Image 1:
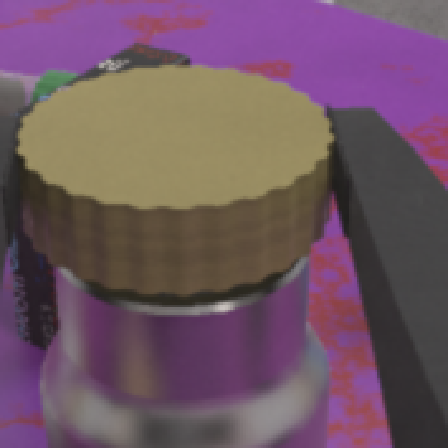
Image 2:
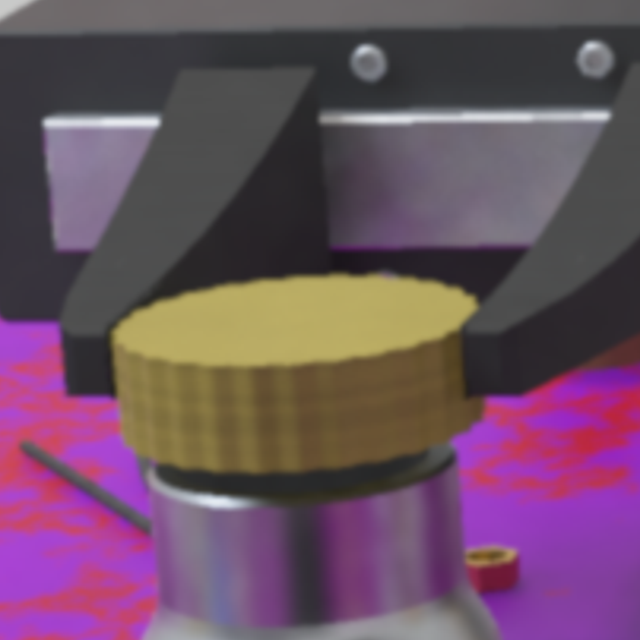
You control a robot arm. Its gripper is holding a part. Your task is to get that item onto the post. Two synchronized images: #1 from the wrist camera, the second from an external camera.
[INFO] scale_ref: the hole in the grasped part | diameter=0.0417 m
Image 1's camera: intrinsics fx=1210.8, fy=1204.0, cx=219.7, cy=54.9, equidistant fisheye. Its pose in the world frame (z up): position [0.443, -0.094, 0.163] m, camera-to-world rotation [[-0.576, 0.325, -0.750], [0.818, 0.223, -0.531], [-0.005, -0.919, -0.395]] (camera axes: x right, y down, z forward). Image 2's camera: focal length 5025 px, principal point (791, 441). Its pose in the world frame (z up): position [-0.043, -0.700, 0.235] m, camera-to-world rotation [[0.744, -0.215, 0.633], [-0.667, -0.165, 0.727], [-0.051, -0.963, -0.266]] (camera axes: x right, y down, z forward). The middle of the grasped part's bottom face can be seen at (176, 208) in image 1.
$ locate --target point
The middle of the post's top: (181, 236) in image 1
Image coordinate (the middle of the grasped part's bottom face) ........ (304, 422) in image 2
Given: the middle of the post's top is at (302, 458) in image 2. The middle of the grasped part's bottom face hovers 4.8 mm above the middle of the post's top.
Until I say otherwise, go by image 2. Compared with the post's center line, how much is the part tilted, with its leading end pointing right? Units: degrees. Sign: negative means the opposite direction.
0
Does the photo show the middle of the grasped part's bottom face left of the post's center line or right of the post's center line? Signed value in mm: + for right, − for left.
1
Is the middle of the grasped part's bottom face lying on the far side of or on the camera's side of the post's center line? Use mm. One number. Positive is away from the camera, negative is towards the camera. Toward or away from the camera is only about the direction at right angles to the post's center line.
0
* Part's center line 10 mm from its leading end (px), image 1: (175, 150)
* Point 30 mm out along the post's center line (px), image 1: (177, 57)
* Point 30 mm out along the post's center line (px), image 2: (284, 231)
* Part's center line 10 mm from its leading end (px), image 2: (298, 347)
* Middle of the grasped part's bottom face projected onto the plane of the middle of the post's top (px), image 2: (307, 458)
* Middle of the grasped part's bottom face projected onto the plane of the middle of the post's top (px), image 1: (177, 235)
